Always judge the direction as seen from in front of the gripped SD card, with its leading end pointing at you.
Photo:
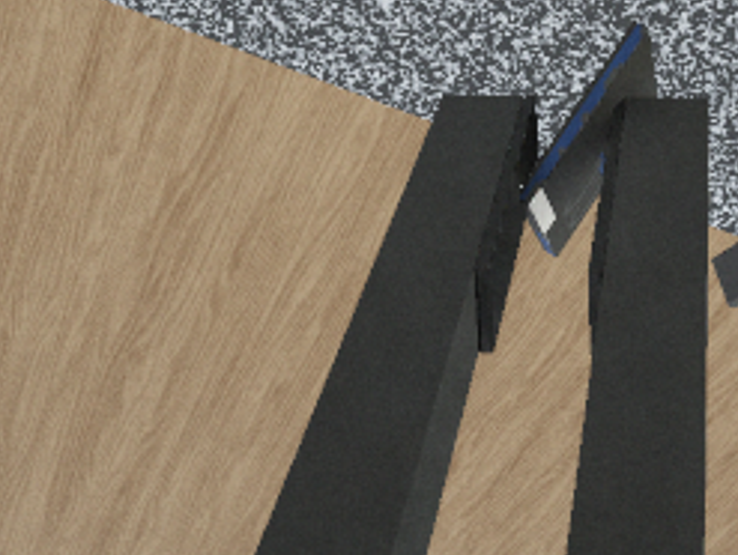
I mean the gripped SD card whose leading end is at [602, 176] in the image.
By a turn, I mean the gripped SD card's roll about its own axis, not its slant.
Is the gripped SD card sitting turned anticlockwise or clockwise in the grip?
Anticlockwise

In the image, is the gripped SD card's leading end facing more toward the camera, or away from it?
Away

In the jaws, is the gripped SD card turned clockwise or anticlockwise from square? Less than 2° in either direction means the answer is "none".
Anticlockwise
